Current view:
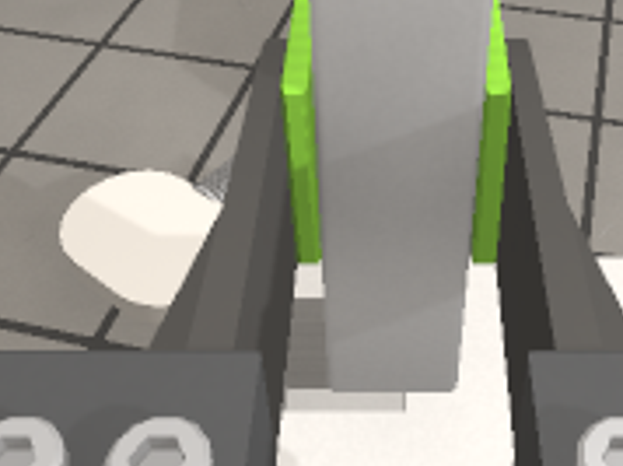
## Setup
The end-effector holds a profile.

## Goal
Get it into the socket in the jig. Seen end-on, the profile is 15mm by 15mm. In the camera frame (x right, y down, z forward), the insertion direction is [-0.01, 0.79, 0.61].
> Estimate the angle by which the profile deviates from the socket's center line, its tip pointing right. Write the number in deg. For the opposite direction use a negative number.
-1
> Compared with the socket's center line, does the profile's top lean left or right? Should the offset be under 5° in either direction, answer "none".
none
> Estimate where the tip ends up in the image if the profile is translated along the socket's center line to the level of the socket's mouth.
[392, 348]
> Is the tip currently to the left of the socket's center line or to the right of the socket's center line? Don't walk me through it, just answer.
right
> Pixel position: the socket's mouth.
[338, 351]
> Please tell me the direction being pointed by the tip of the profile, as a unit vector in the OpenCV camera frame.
[-0.02, 0.79, 0.61]
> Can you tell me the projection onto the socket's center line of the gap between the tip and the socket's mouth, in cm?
0.21 cm
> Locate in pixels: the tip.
[392, 337]
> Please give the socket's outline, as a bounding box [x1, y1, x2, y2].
[263, 297, 405, 412]
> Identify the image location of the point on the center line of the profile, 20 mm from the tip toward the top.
[394, 223]
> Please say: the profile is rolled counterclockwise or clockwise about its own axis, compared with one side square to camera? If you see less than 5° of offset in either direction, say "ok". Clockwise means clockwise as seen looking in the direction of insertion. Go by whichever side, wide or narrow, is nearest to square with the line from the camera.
ok
